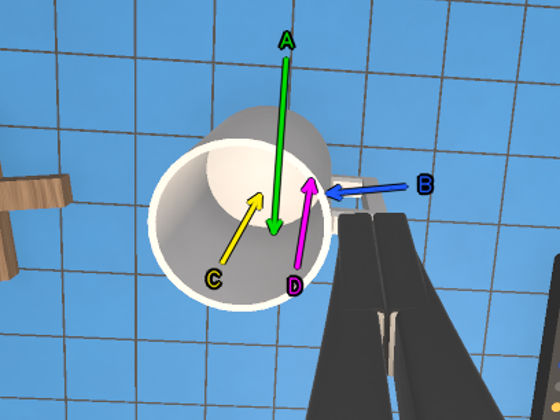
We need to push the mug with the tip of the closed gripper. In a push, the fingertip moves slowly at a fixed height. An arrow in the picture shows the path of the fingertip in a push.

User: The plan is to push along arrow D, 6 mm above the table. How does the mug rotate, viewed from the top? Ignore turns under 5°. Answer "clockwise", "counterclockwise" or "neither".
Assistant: counterclockwise
